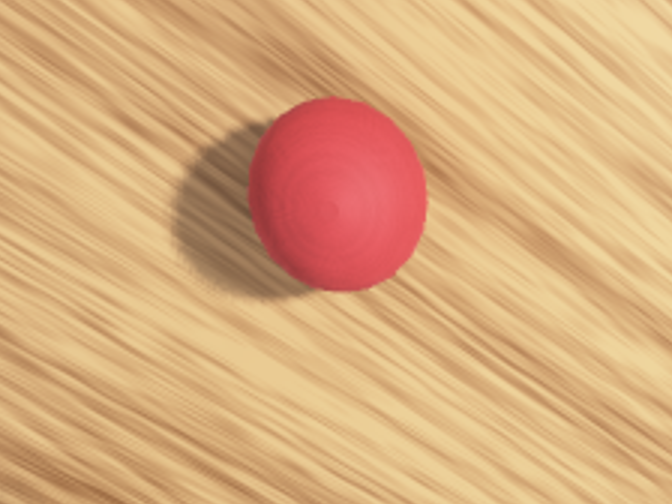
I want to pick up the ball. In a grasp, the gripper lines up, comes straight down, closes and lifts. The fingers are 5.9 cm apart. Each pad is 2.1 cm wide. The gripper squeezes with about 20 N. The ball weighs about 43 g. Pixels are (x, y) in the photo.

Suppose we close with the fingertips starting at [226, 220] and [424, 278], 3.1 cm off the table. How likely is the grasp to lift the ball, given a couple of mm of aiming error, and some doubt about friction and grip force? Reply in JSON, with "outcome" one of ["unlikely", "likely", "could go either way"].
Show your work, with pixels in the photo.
Way in: clear.
The fingers overlap it by 2.0 cm from their tips.
Width at the pads: 4.9 cm
Once gripped, the pads press on it about 15° from head-on.
Weight: about 43 g
Center of mass: [338, 199], 1.3 cm horizontally from the middle of where it's gripped
The pads can hold that.
Answer: {"outcome": "likely"}
